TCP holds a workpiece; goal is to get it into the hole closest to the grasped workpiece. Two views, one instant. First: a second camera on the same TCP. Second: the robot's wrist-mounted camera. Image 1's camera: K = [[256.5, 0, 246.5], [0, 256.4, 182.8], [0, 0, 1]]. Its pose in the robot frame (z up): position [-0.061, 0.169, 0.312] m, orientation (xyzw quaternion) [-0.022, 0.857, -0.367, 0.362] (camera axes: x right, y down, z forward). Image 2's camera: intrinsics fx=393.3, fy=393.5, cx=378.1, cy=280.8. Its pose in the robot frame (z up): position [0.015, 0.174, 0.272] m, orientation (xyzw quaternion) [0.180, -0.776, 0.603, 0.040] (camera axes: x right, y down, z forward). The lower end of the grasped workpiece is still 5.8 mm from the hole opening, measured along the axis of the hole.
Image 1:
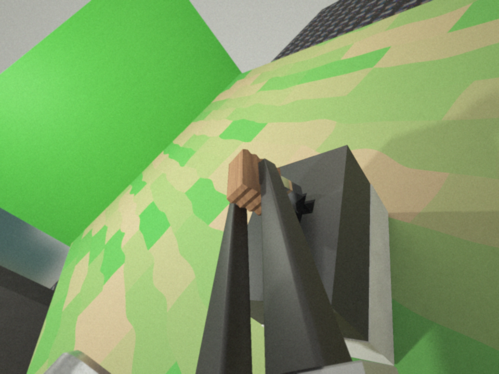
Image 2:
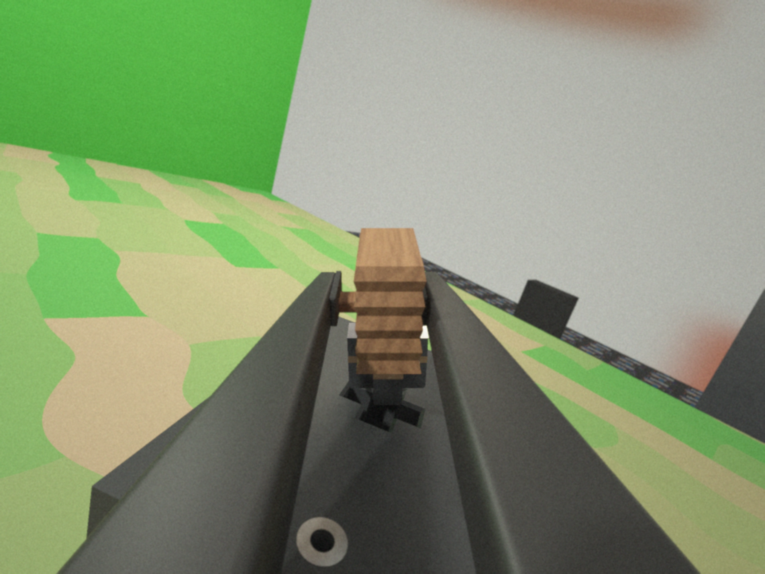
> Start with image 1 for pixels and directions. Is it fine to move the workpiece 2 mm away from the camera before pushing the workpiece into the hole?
No. That move goes the wrong way. Swing the workpiece's tail end 18° right, pivoting on its tip. Roll it 15° clockwise, as seen from its tail end. Move the workpiece 2 mm toward the camera. Then guide it straight in.
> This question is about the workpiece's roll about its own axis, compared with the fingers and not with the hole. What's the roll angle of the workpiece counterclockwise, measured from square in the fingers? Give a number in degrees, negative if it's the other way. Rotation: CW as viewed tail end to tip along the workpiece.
0
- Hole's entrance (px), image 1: [296, 209]
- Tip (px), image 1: [290, 201]
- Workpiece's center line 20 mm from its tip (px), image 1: [264, 188]
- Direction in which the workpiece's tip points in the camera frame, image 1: [0.81, 0.41, 0.43]
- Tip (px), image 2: [386, 380]
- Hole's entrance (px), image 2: [383, 402]
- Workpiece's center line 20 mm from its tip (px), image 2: [387, 319]
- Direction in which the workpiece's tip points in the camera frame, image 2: [0.00, 0.91, 0.42]
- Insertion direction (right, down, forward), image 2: [-0.28, 0.92, 0.27]
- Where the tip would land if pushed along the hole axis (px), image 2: [381, 397]
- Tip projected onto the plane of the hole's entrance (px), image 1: [295, 207]
